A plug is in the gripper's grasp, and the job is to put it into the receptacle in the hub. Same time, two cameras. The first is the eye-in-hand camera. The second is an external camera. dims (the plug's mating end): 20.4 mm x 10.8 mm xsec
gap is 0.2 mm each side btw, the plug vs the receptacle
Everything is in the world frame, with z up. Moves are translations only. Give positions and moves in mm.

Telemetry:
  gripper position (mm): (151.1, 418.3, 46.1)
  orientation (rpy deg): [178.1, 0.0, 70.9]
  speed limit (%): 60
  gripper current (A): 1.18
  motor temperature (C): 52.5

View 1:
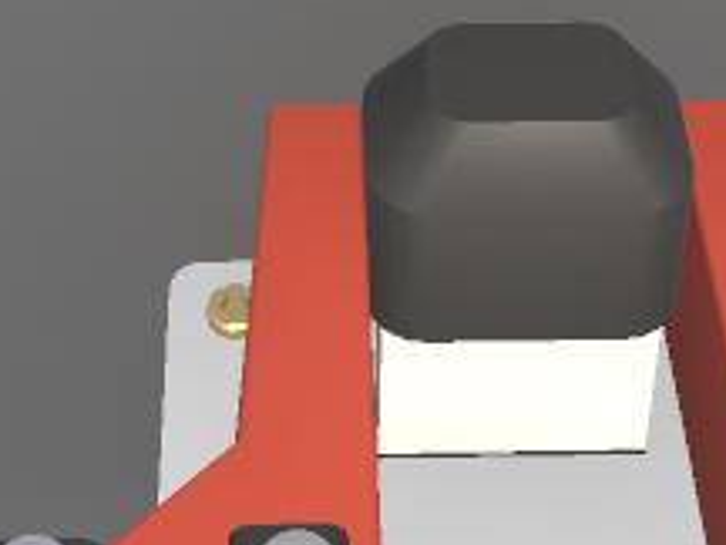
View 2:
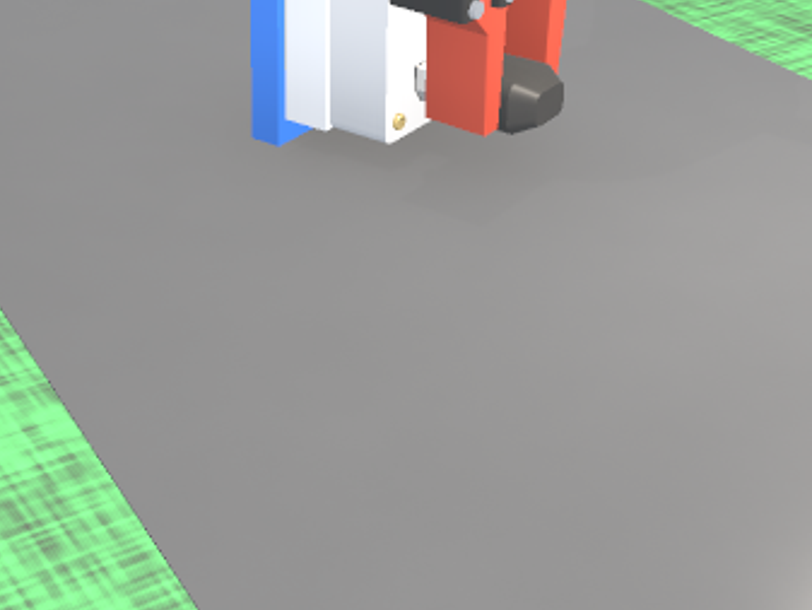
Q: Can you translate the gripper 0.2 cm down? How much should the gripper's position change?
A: (0.0, 0.0, -2.0)
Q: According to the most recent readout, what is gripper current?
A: 1.18 A
